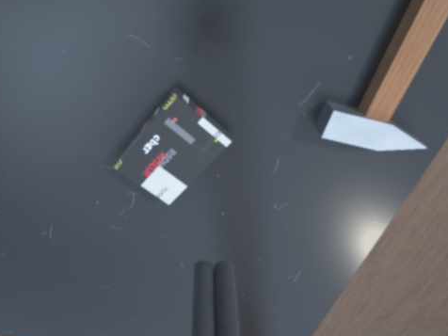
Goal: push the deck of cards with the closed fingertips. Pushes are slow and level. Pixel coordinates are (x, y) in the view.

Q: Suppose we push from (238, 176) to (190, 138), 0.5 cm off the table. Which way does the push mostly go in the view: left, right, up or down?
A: left

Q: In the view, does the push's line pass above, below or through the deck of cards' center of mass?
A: Above it

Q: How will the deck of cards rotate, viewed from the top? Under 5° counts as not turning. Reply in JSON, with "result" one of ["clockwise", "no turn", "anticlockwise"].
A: {"result": "anticlockwise"}
